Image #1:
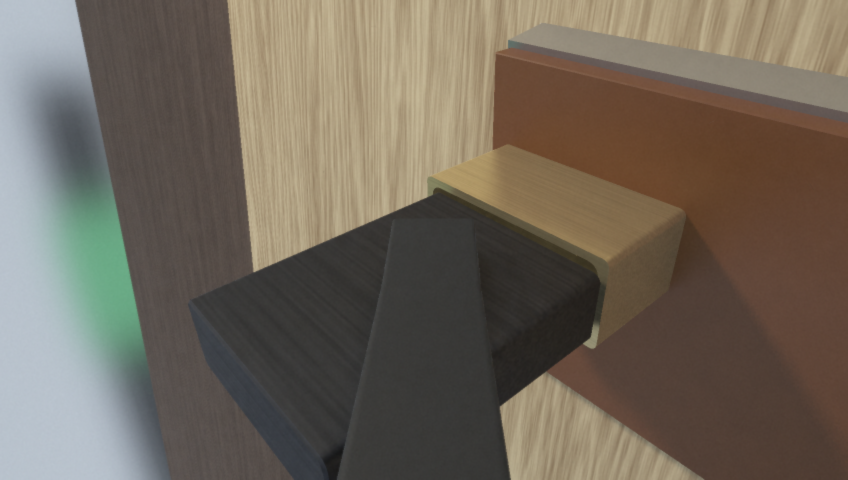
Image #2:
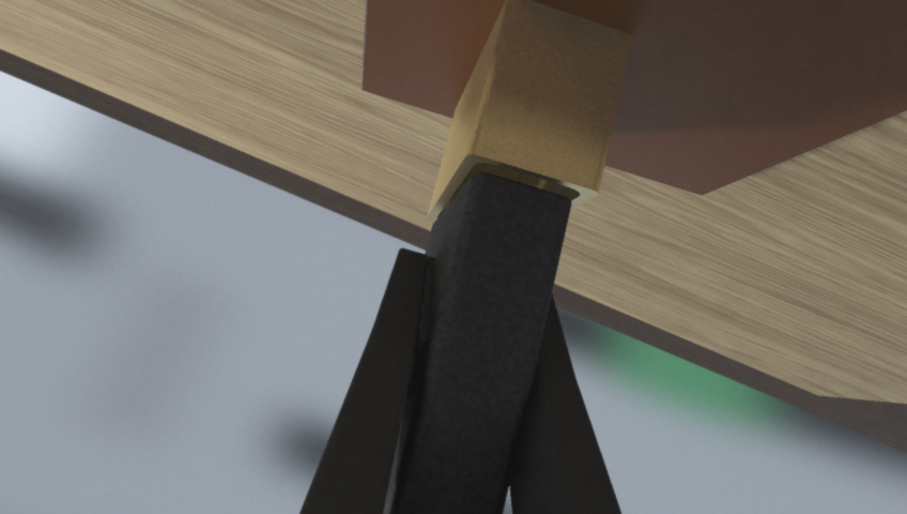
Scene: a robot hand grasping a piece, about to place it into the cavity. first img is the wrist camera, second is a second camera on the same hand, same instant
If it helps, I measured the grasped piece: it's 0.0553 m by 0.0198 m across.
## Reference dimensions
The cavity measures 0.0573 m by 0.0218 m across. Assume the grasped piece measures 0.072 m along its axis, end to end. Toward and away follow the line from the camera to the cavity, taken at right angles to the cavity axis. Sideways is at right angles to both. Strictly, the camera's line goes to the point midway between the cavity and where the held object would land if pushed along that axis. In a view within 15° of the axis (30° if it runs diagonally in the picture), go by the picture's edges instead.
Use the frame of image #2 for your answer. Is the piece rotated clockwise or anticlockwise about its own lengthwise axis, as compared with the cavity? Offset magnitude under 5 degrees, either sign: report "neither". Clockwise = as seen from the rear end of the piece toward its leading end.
neither
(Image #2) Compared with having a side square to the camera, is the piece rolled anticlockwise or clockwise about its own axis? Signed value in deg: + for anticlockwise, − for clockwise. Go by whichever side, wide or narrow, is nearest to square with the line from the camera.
-10.7
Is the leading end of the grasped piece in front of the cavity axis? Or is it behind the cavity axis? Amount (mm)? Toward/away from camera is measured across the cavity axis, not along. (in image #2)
In front, 3.7 mm
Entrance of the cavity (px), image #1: (503, 255)
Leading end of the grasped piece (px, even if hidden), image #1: (507, 259)
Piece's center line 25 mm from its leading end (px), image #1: (435, 300)
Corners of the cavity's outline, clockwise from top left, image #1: (432, 184), (599, 266), (588, 339), (434, 247)
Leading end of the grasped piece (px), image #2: (490, 213)
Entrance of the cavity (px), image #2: (496, 208)
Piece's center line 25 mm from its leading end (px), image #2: (464, 320)
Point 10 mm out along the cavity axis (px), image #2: (486, 249)
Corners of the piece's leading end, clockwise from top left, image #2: (478, 169), (572, 198), (499, 243), (434, 224)
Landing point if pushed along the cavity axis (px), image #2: (493, 203)
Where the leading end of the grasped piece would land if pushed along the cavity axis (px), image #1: (513, 255)
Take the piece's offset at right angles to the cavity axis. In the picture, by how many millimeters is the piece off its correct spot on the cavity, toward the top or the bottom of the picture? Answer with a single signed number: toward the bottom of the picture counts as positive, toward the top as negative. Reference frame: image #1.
+1.4 mm
